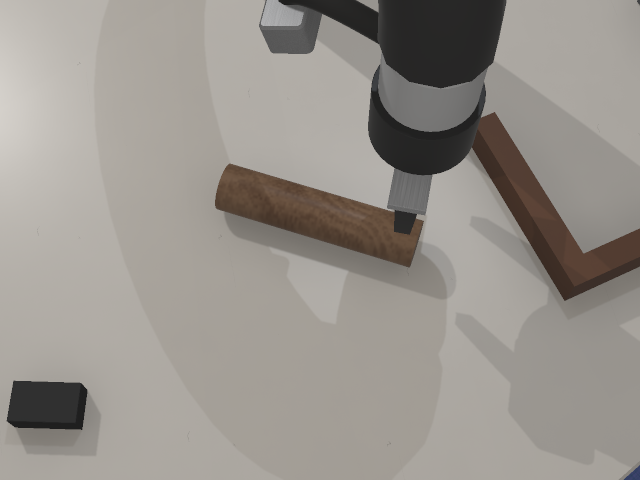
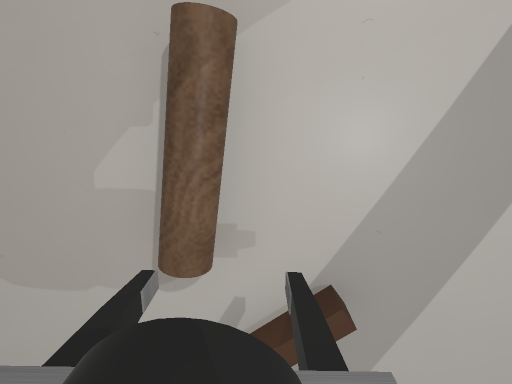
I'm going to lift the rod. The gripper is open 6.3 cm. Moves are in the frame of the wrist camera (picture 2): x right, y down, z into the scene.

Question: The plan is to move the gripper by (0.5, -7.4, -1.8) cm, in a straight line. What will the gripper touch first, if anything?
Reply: Nothing

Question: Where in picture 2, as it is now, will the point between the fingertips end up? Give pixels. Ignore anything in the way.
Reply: (228, 121)

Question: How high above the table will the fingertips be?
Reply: 5.3 cm
